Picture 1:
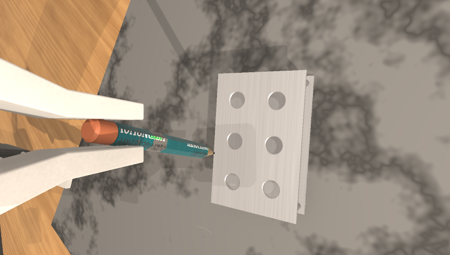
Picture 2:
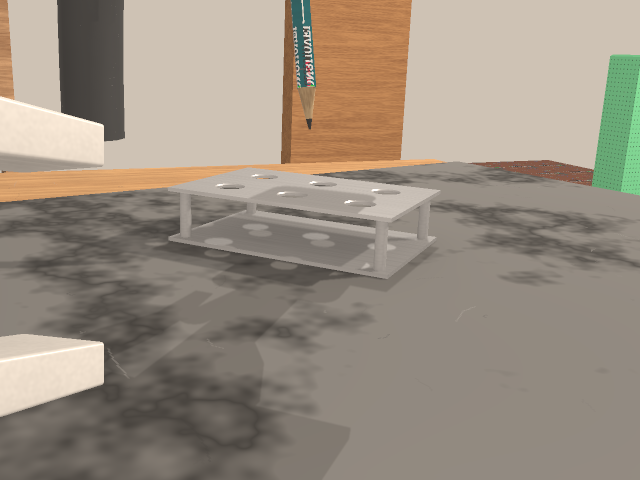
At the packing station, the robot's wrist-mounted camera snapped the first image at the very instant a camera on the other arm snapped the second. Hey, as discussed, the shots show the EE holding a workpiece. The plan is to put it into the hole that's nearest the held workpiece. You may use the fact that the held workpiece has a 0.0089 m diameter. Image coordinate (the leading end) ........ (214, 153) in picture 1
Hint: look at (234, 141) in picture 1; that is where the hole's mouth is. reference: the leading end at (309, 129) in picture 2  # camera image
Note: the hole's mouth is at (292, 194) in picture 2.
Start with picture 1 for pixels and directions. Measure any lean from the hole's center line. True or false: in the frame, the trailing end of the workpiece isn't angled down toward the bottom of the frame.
True

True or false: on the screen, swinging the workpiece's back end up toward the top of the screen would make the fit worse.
True

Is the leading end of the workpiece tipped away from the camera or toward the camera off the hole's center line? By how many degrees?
Away, 8°

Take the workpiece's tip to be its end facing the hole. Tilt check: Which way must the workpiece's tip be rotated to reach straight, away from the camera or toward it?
The tip must be rotated 8° toward the camera.

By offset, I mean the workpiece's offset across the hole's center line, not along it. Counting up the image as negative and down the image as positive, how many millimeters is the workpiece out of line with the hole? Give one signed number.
+7 mm

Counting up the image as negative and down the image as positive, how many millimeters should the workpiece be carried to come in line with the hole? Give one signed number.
-7 mm

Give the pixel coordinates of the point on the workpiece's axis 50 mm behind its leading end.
(172, 145)

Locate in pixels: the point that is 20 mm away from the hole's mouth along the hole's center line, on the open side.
(221, 142)

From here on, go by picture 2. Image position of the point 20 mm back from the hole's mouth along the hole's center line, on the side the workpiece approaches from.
(293, 148)

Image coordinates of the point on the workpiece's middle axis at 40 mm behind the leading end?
(302, 32)

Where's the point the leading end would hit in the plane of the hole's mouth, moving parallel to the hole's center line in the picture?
(307, 196)

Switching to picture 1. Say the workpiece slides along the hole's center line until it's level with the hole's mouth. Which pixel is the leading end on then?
(234, 150)
